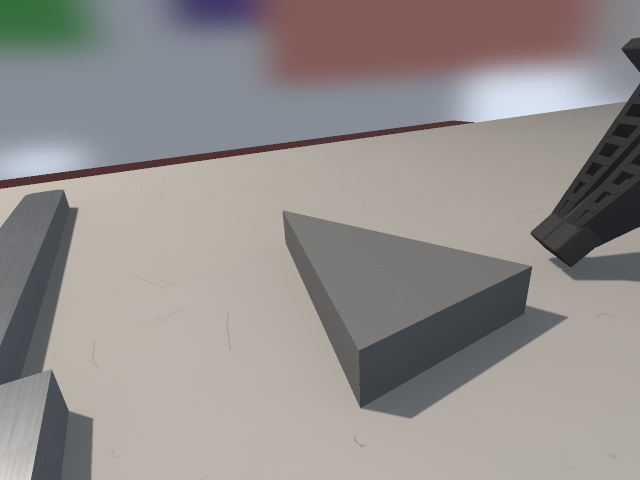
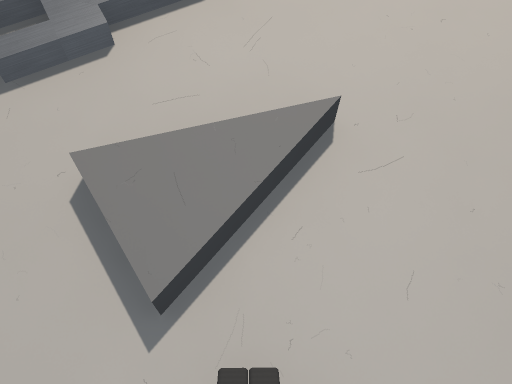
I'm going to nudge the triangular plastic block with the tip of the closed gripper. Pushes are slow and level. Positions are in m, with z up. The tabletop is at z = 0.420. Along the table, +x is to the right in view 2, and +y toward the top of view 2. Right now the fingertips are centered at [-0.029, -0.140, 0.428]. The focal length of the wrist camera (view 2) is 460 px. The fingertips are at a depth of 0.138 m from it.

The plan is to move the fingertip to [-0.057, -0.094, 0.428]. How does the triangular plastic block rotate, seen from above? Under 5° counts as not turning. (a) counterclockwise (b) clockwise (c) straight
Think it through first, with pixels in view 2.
The push goes from [248, 382] to [168, 239].
In view 2, it goes mostly up.
The center of mass is at [196, 186].
The push's line passes left of the center of mass.
Pushing up, left of the center of mass, turns it clockwise.
Answer: b
